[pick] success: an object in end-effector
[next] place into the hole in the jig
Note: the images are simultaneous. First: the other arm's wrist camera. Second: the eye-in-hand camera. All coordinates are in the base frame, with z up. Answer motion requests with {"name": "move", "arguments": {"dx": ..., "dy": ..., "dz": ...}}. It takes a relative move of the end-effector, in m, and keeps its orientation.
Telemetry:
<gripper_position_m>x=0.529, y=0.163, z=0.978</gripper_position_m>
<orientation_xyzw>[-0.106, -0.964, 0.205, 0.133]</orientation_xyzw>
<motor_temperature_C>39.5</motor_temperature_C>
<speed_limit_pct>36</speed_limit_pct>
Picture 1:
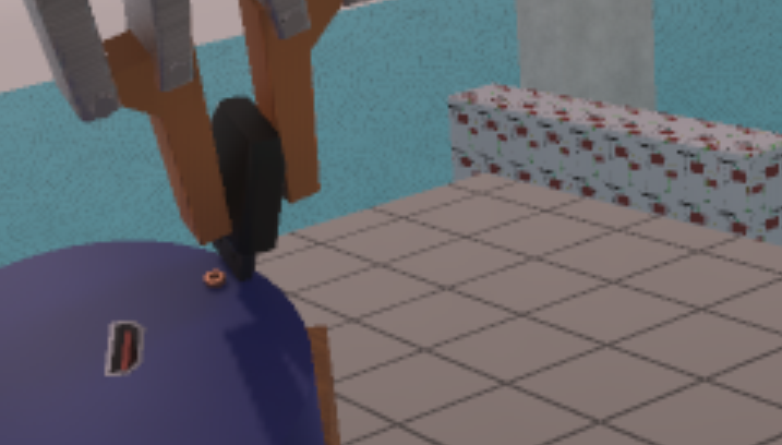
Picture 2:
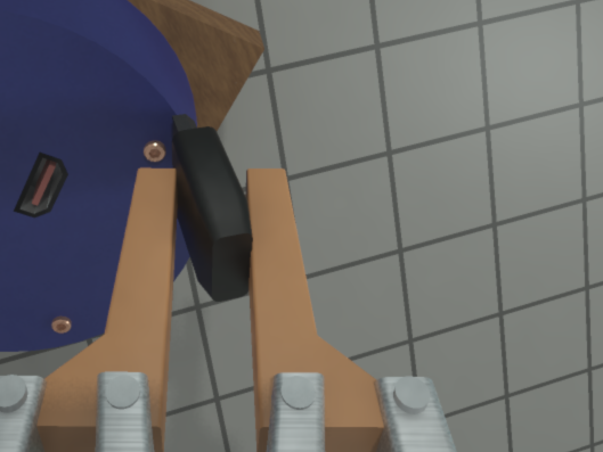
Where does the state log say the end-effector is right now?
x=0.529, y=0.163, z=0.978
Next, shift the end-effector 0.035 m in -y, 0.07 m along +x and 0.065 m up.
{"name": "move", "arguments": {"dx": 0.070, "dy": -0.035, "dz": 0.065}}
